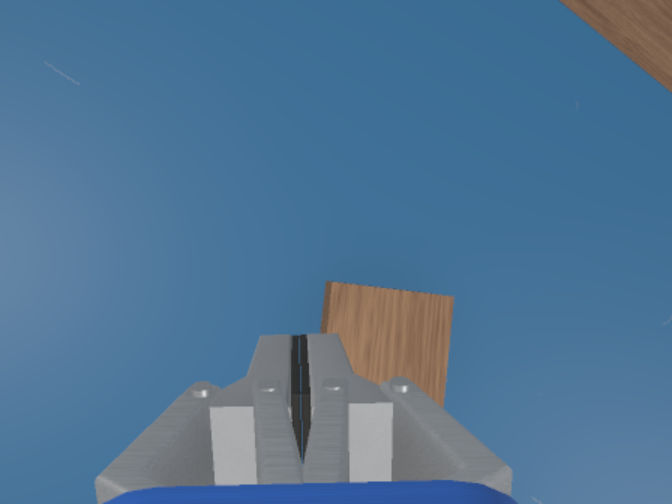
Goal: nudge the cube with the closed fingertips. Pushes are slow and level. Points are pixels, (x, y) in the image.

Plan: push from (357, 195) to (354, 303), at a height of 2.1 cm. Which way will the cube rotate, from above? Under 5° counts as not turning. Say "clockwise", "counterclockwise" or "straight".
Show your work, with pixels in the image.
In the image, it goes mostly down.
The center of mass is at (377, 342).
The push's line passes left of the center of mass.
Pushing down, left of the center of mass, turns it counterclockwise.
Answer: counterclockwise
